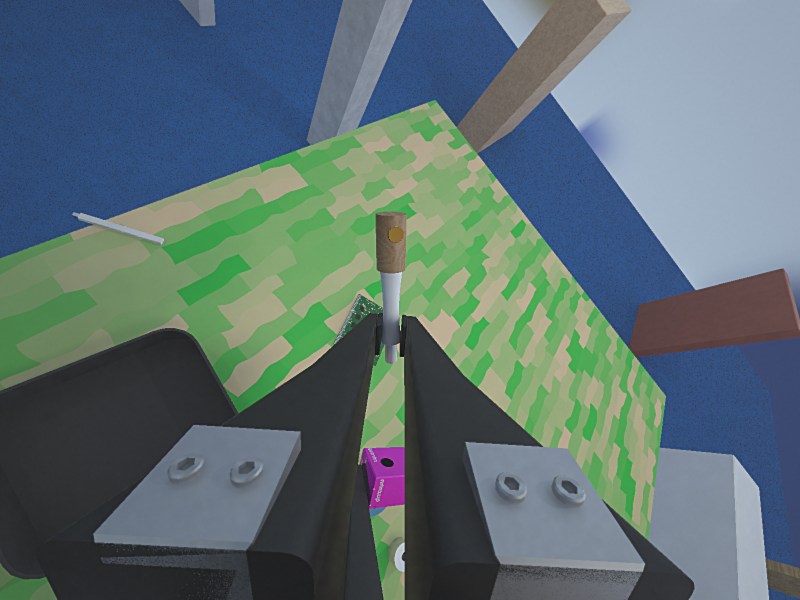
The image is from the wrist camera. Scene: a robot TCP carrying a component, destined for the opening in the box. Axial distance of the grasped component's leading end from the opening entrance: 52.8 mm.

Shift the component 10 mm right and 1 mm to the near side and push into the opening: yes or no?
No. Tilt the component's tail end 10° right and 21° to the far side, pivoting on its tip. Then make that move, and push it straight in.

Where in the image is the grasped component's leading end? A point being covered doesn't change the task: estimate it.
(390, 360)

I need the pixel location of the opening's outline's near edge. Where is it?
(386, 466)

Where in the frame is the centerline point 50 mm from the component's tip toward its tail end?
(391, 266)

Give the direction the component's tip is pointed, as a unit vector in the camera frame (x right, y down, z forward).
[-0.01, 0.91, 0.41]

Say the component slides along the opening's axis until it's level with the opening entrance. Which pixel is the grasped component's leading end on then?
(369, 456)

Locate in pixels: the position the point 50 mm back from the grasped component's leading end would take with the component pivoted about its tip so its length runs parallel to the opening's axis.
(412, 264)
